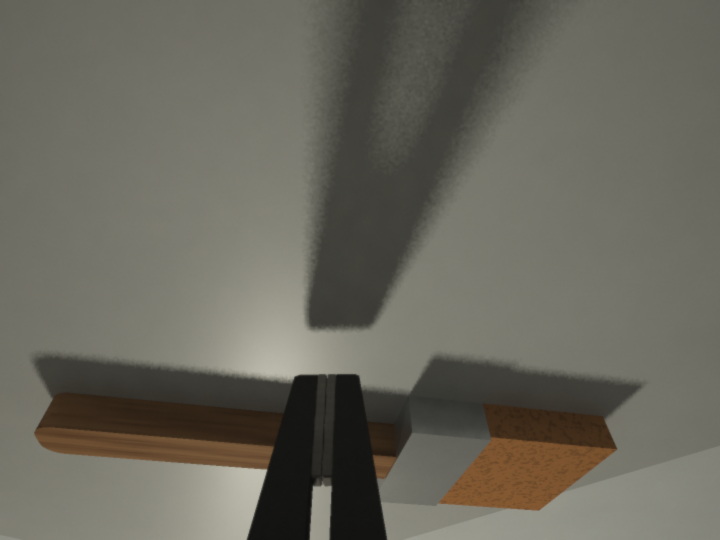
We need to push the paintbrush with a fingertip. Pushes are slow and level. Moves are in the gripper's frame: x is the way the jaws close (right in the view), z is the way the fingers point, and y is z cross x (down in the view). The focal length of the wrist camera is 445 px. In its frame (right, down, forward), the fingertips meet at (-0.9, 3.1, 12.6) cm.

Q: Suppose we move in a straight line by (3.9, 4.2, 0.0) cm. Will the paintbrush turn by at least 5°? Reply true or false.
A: true

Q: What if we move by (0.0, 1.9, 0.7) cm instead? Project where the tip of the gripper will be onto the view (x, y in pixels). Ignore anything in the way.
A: (332, 393)
